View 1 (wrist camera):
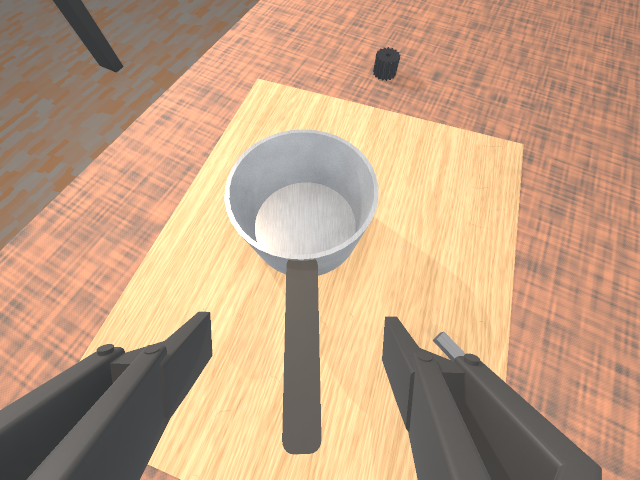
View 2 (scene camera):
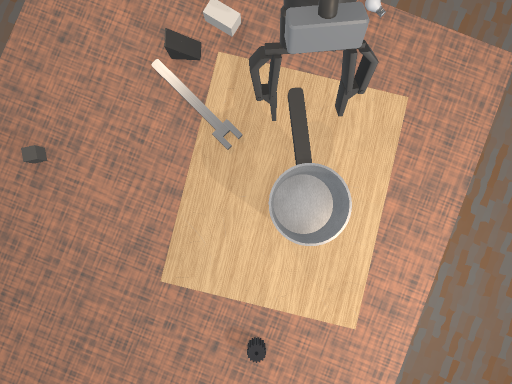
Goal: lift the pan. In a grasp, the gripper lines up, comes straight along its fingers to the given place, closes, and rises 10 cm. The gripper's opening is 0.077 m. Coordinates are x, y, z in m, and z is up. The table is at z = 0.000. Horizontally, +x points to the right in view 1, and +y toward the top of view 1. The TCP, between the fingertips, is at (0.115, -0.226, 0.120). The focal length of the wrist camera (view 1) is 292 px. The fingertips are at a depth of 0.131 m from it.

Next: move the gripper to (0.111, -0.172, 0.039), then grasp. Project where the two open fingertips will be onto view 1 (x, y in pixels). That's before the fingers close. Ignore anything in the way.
(252, 274) and (351, 276)

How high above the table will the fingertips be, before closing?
0.039 m

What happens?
It's held firmly, and lifts cleanly.

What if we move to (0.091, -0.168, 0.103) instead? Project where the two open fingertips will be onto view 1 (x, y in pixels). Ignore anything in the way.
(195, 233) and (327, 236)

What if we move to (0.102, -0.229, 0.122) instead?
(179, 341) and (355, 346)

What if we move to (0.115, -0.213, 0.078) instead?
(238, 321) and (367, 324)

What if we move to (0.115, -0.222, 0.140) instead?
(195, 319) and (392, 324)

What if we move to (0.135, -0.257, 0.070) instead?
(268, 403) and (406, 406)

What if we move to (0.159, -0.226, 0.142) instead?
(308, 330) and (511, 335)

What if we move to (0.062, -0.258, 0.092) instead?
(111, 410) and (269, 415)

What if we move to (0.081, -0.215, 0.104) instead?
(159, 316) and (310, 320)
